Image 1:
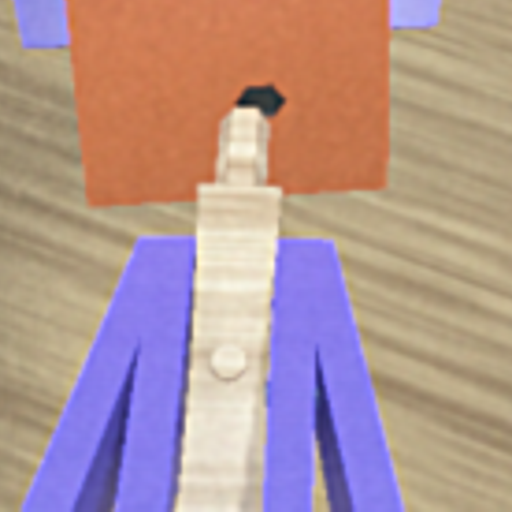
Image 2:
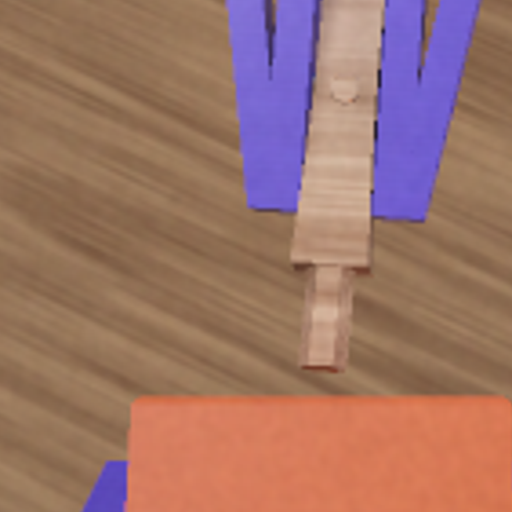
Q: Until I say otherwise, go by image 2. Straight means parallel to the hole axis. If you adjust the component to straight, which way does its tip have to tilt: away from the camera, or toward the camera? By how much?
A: Away from the camera, 4 degrees
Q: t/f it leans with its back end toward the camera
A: false
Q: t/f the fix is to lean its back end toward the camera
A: true
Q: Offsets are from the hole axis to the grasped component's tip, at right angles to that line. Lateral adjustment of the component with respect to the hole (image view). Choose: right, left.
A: Left
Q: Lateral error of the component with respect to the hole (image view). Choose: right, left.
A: Right
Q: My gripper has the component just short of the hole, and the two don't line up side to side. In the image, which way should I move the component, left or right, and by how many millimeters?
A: Left, 1 mm
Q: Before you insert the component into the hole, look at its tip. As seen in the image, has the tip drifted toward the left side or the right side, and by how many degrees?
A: The left side, 5 degrees
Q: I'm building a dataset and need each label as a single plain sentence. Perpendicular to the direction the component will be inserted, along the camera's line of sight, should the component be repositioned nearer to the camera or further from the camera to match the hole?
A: It should be repositioned further from the camera.
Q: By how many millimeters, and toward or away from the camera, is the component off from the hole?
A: 1 mm toward the camera.
